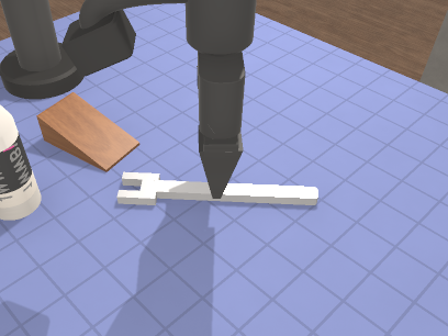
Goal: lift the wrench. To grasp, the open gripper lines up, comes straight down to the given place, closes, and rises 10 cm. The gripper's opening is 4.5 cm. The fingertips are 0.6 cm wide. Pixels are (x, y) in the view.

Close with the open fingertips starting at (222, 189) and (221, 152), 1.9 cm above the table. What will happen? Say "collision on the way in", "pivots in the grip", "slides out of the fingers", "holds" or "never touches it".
never touches it
